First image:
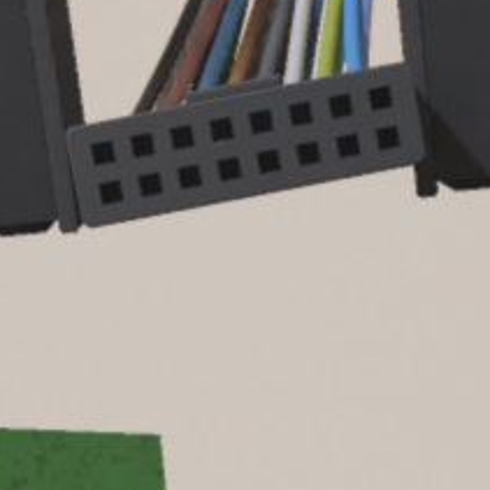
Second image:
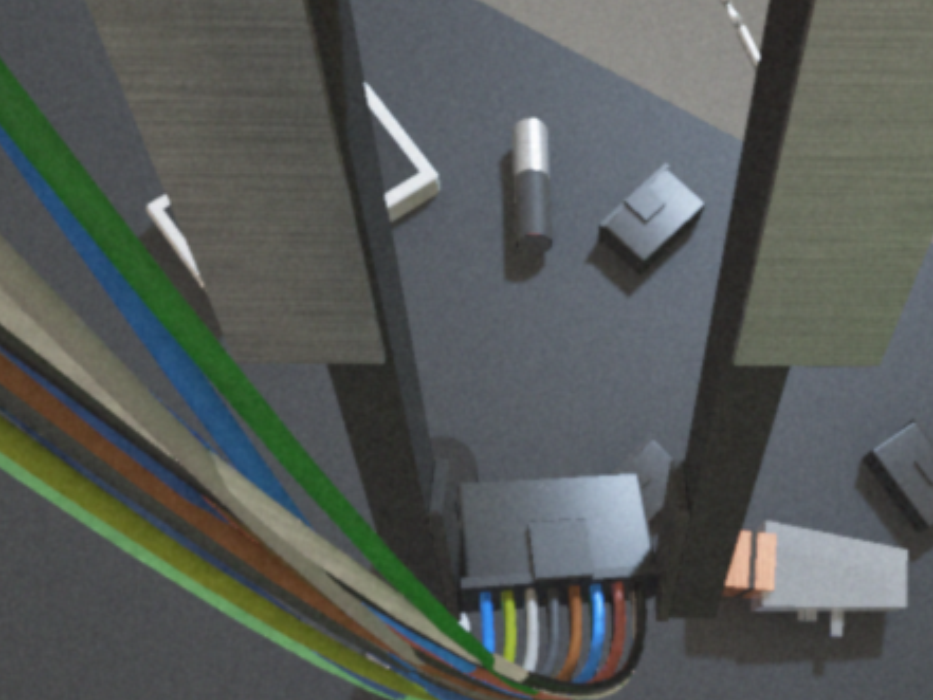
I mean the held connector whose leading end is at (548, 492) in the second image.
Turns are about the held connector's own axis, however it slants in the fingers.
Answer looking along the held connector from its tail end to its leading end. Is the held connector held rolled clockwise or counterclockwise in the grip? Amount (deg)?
Clockwise, 5 degrees
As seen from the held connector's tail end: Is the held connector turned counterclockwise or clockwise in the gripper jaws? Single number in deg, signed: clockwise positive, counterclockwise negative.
5
